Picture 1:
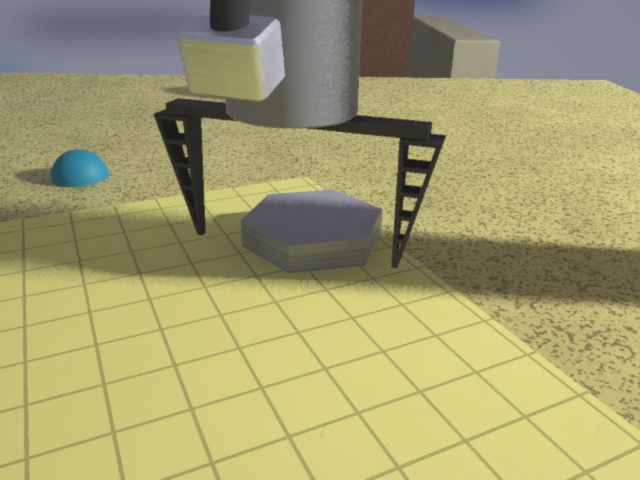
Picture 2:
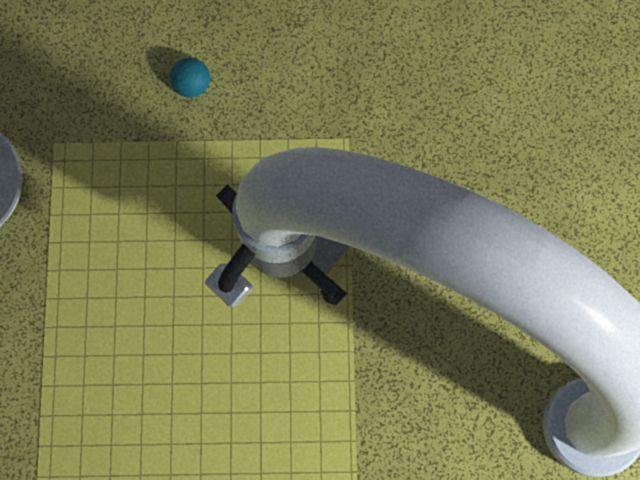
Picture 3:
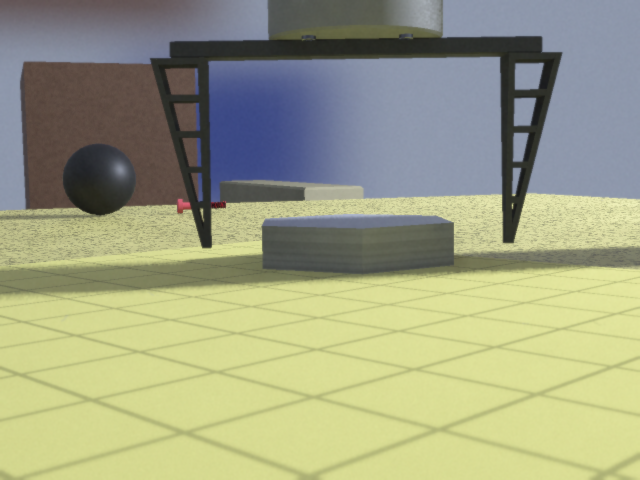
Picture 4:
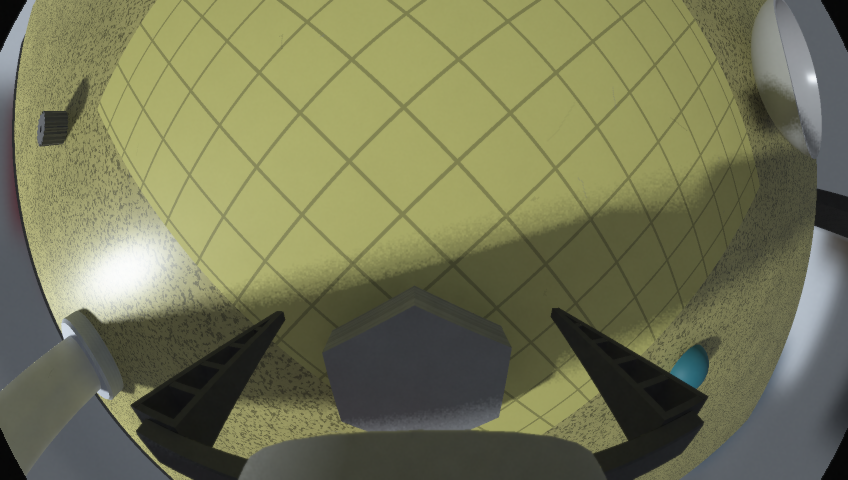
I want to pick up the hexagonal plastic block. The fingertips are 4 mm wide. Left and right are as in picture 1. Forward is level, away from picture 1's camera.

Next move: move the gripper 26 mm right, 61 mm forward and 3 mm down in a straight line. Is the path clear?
Yes
